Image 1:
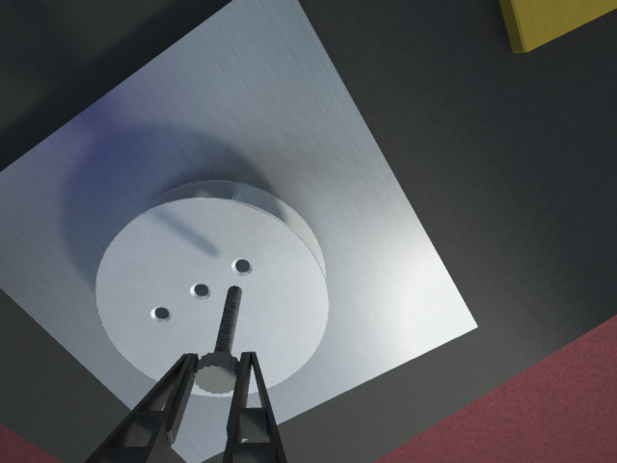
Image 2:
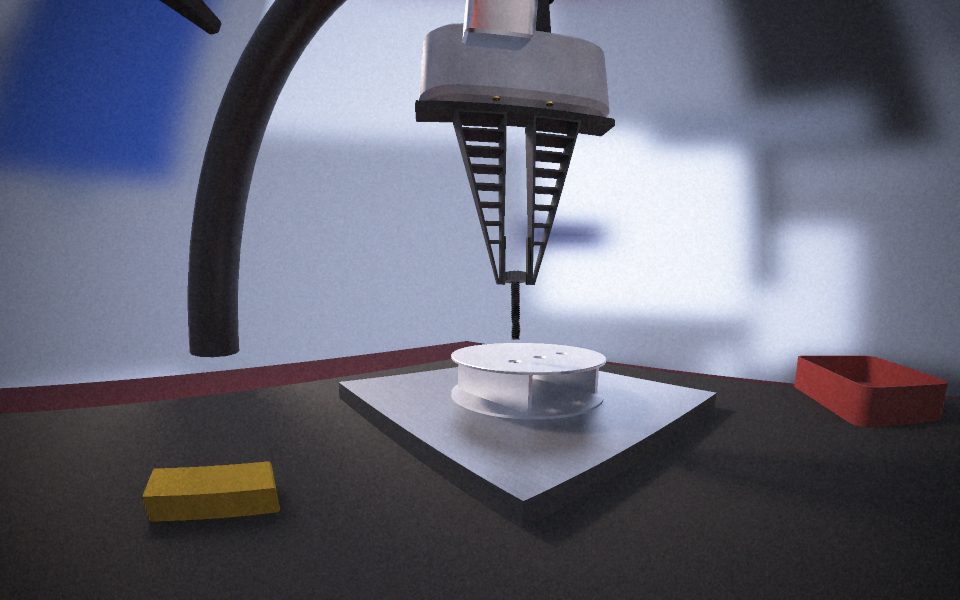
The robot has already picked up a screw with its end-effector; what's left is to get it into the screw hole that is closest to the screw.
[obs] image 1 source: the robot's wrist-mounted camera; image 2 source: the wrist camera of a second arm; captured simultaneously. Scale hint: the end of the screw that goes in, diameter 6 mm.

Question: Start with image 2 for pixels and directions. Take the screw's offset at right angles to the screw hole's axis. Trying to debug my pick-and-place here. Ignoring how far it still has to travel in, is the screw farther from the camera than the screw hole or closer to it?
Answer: Farther

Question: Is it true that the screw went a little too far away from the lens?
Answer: Yes

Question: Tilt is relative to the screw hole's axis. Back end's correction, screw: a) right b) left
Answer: a

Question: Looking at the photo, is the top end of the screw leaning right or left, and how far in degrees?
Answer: Left, 1.7°

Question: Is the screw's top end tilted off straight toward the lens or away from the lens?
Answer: Away from the lens, 10.8 degrees.

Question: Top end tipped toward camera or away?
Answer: away
